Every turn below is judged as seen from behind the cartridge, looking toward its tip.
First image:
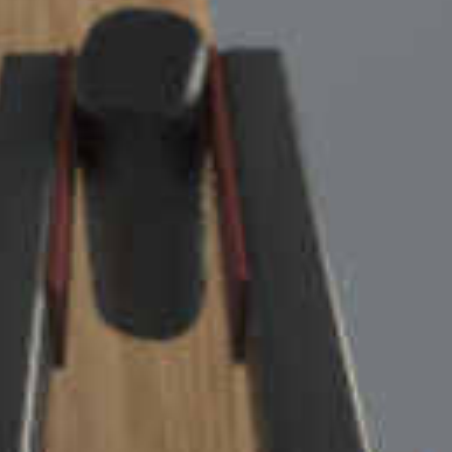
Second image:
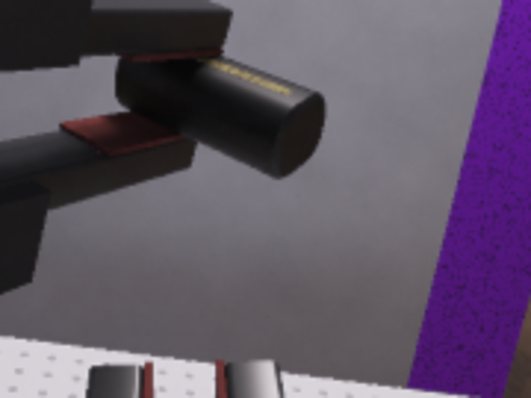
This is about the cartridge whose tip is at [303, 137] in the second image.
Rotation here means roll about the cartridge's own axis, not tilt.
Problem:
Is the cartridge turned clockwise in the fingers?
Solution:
yes
